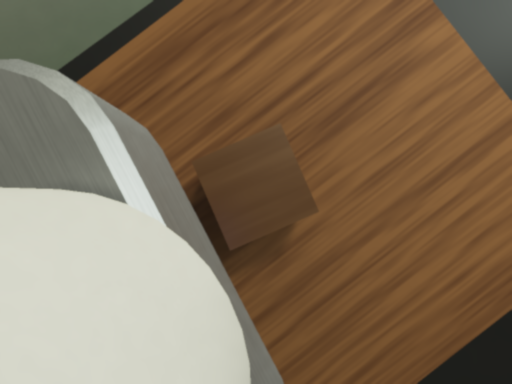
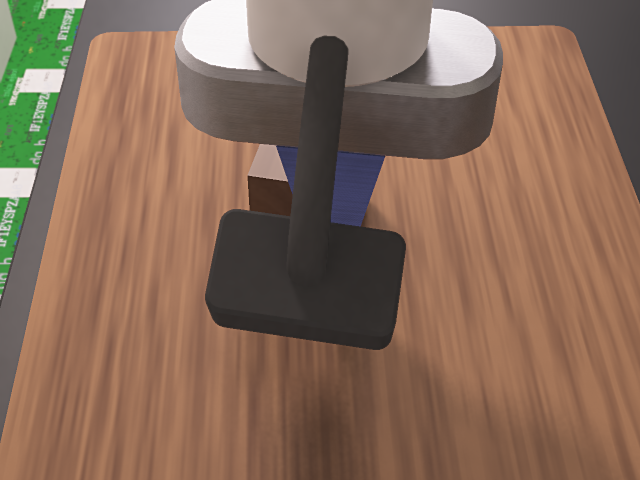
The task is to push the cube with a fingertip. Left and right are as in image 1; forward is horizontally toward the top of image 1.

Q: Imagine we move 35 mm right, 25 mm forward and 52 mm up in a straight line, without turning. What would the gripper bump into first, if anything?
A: The cube
